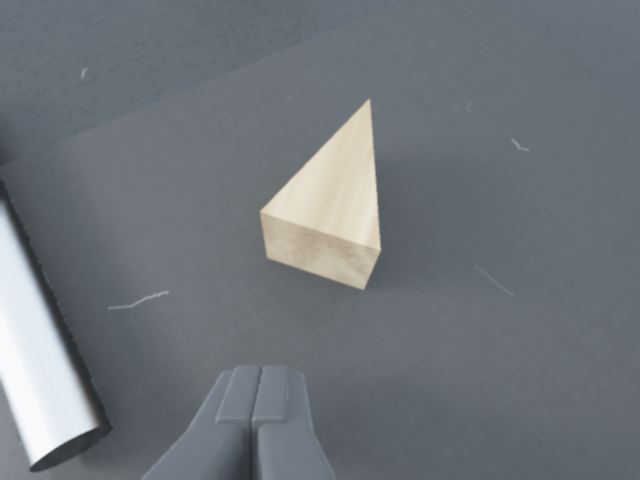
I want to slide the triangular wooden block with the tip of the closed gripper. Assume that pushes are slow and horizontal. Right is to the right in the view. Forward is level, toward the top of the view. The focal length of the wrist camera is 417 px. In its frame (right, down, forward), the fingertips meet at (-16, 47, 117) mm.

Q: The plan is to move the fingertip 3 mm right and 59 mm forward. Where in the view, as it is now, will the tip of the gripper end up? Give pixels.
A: (282, 221)

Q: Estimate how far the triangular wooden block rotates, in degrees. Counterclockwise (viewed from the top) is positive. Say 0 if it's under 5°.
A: -25

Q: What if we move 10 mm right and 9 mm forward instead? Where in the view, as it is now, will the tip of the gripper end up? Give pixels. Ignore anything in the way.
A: (299, 373)

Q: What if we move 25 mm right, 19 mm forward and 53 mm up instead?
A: (382, 277)

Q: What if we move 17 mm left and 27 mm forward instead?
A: (210, 313)

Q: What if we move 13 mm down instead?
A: (265, 410)

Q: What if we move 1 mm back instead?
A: (262, 410)

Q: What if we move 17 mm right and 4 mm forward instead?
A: (321, 391)
